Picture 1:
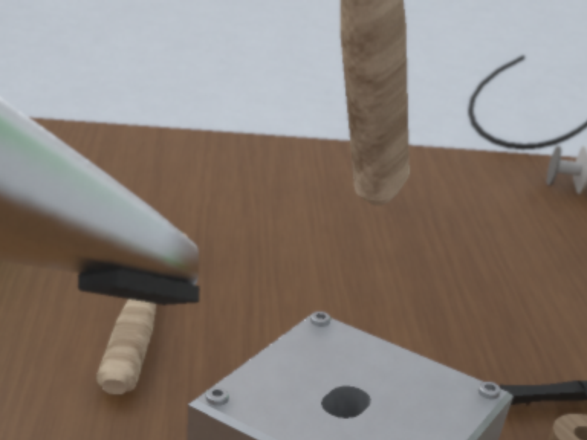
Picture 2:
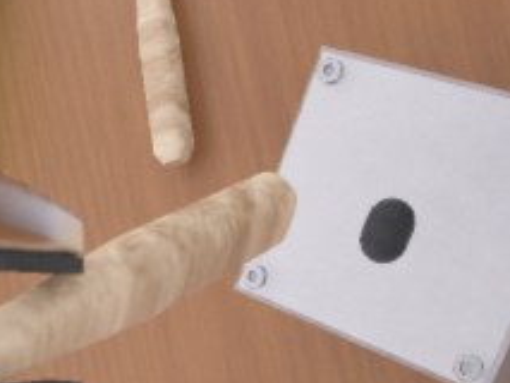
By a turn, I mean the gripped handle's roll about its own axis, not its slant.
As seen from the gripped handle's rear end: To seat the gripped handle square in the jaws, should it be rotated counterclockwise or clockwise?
counterclockwise
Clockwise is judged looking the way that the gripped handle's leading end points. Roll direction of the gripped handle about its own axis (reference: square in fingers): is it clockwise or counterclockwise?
clockwise
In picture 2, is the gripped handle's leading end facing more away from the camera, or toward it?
away
